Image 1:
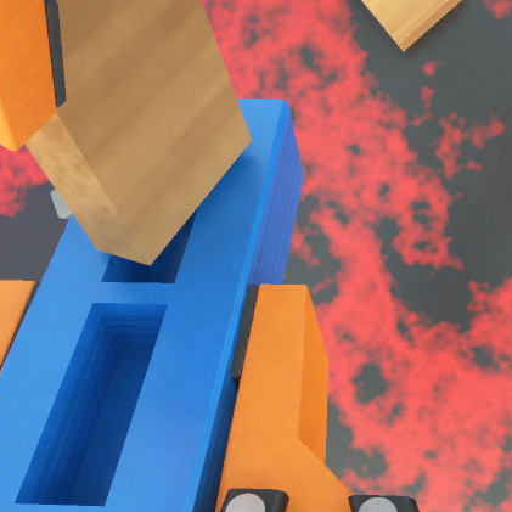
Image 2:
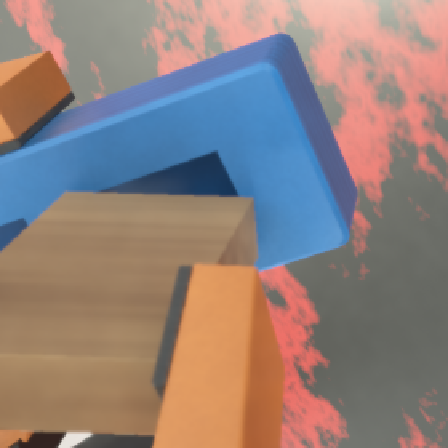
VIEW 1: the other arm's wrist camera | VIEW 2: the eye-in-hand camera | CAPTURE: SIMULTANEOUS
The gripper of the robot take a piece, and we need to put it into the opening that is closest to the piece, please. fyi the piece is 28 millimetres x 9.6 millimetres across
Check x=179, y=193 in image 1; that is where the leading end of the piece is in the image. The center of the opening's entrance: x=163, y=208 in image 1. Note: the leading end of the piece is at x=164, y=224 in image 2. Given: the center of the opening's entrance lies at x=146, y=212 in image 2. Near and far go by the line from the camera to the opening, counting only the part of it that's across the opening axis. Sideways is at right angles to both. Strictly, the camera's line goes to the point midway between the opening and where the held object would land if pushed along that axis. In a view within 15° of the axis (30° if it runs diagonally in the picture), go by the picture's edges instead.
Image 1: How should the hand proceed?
Swing the piece's tail end 3.0 degrees right and 2.3 degrees to the near side, pivoting on its tip. Turn it 20.6 degrees counterclockwise, as seen from its tail end. Shift the piece 3.0 mm left and 0.7 mm to the near side. Then push it straight in.
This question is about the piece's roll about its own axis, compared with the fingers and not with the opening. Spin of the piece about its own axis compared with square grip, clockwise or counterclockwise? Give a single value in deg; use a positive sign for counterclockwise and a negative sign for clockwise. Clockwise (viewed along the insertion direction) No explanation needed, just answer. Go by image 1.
0.0
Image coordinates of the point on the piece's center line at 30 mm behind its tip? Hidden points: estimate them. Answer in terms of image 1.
x=88, y=12
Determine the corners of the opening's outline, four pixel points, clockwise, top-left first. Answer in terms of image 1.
x=154, y=145, x=217, y=145, x=174, y=283, x=100, y=282
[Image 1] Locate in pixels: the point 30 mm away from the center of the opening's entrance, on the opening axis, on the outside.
x=83, y=31
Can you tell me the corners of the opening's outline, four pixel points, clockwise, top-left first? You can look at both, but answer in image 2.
x=44, y=210, x=216, y=150, x=248, y=214, x=80, y=269
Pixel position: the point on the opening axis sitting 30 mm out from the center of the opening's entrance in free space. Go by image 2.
x=81, y=312
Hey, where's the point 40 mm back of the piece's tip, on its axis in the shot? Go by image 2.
x=67, y=352
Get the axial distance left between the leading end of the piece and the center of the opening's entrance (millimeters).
1.1 mm
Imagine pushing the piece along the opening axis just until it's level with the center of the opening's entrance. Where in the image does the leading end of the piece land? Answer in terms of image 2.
x=165, y=221
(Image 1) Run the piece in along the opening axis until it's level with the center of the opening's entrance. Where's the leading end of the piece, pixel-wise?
x=181, y=198
